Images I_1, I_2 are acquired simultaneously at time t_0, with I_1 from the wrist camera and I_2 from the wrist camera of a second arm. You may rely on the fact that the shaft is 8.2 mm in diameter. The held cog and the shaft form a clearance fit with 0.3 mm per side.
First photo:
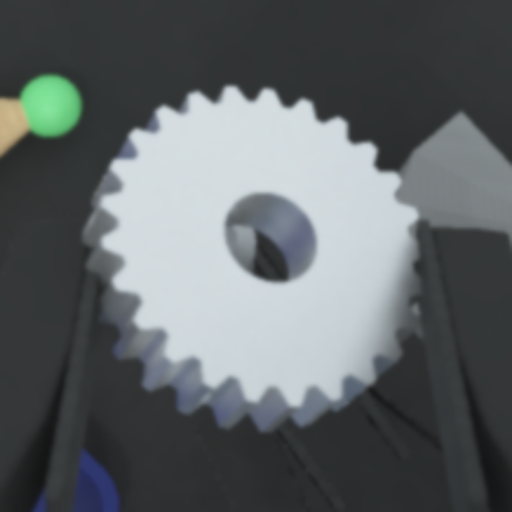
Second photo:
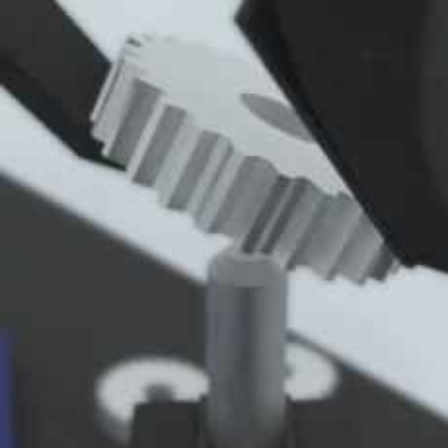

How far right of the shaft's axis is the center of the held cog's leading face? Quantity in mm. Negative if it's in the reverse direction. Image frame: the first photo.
3
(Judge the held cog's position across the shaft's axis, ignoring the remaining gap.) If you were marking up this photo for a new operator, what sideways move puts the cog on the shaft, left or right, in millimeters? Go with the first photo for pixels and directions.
Left, 3 mm
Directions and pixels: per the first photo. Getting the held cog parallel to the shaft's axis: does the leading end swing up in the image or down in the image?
up
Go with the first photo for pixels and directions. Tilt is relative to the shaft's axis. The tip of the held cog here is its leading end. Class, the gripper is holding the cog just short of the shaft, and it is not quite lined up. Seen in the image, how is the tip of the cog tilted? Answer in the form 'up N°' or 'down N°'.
down 16.2°
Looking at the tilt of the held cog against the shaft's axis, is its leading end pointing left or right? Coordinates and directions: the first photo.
left
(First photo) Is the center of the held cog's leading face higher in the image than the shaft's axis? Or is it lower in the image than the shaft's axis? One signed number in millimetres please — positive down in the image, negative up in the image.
4
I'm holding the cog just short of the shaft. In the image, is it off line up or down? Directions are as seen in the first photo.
down
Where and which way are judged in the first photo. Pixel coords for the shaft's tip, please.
(214, 239)
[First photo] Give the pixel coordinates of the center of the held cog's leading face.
(244, 269)
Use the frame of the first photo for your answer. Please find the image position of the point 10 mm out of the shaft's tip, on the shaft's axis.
(213, 222)
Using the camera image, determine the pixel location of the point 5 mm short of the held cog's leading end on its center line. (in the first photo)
(263, 246)
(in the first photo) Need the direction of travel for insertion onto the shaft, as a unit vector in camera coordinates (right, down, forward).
[-0.04, 0.25, 0.97]
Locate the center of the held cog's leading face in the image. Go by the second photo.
(249, 187)
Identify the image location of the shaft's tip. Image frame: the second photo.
(248, 250)
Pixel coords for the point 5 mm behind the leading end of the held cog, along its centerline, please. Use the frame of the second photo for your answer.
(273, 139)
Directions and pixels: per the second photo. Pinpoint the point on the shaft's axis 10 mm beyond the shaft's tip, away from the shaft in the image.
(249, 154)
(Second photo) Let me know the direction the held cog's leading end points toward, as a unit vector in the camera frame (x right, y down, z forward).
[-0.43, 0.80, 0.42]
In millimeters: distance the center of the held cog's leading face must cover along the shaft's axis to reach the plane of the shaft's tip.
9 mm
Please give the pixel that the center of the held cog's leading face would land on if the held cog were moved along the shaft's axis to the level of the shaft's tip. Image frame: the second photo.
(248, 274)
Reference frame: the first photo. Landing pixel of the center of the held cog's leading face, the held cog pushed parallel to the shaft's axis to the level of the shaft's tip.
(243, 281)
